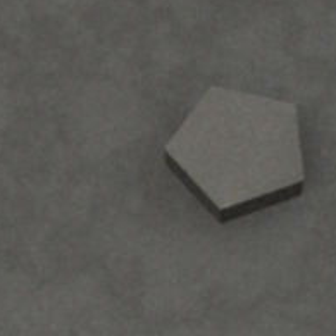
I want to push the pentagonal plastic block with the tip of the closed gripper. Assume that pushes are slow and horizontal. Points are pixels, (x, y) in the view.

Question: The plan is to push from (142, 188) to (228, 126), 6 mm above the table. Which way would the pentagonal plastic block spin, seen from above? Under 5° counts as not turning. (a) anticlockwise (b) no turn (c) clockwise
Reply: c
